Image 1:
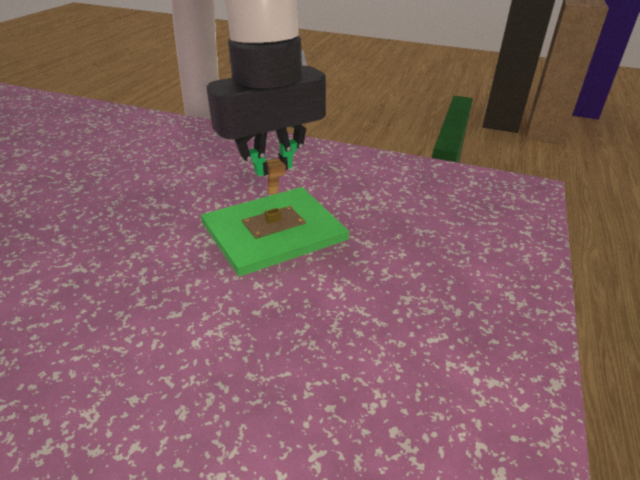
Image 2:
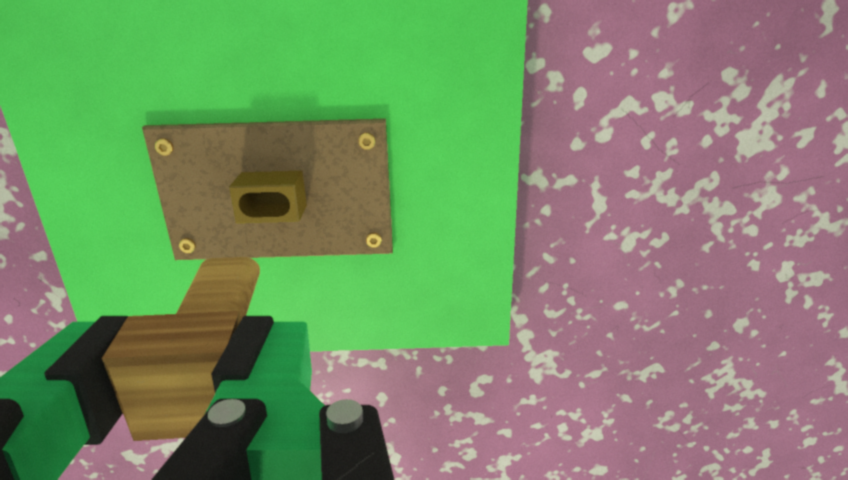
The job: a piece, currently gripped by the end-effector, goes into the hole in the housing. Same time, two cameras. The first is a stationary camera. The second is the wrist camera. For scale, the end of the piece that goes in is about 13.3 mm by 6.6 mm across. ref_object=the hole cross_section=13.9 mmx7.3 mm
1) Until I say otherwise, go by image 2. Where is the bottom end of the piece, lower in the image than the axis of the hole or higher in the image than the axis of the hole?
lower
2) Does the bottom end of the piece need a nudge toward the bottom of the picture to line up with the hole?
no
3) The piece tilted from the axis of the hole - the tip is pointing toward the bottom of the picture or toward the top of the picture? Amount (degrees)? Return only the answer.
up, 4 deg
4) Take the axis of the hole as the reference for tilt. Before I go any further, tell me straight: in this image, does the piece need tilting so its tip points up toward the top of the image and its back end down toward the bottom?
No
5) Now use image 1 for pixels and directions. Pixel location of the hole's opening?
[273, 211]
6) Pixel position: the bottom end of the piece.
[272, 192]
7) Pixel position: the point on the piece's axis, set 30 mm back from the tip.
[274, 170]
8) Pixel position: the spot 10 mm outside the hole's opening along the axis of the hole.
[272, 204]
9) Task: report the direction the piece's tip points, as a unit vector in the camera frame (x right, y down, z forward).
[-0.11, 0.78, 0.62]
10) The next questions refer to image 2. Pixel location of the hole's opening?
[264, 204]
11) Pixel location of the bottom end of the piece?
[230, 269]
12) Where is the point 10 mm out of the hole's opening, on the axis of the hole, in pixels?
[254, 219]
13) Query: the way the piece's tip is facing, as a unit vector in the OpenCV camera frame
[-0.08, -0.49, 0.87]
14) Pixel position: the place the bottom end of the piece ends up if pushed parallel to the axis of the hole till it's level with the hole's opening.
[261, 219]
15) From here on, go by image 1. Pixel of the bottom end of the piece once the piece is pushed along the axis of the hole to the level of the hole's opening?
[273, 213]
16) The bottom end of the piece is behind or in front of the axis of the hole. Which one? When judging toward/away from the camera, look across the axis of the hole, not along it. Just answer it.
in front
